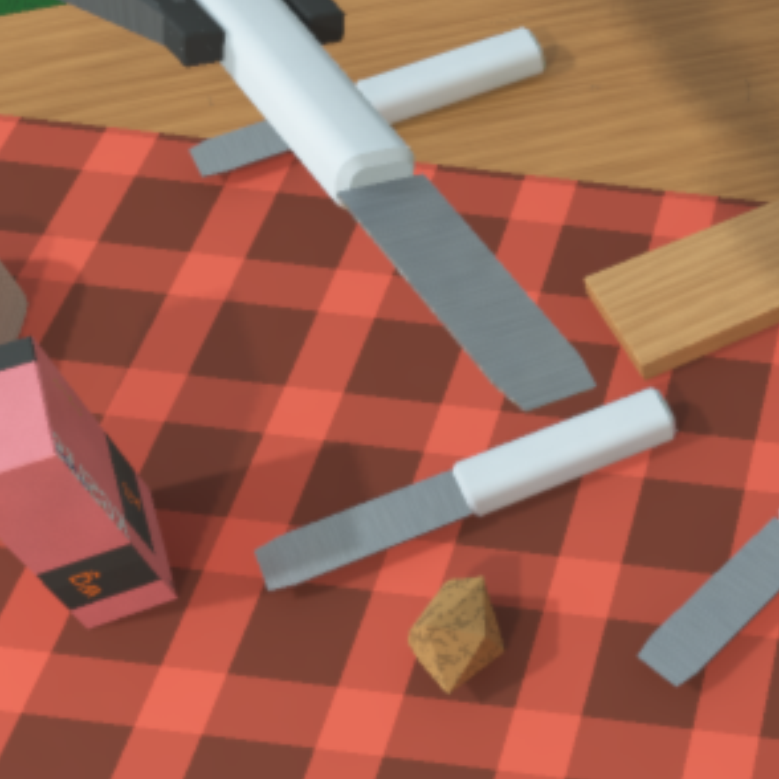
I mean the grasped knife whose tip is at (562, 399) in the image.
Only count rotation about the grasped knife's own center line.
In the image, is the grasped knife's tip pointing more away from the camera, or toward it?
toward

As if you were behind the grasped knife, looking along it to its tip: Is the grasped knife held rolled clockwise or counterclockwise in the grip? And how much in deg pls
0 degrees
